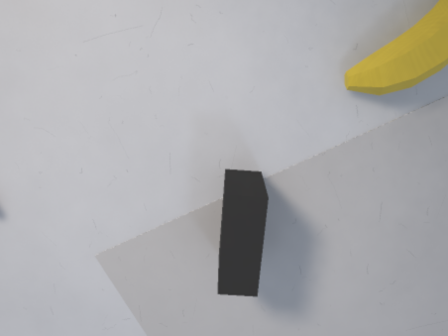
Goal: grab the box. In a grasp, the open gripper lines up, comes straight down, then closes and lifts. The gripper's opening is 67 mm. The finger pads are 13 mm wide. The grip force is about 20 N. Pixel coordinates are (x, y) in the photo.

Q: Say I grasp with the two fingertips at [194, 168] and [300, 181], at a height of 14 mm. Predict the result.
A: It's held firmly, and lifts cleanly.
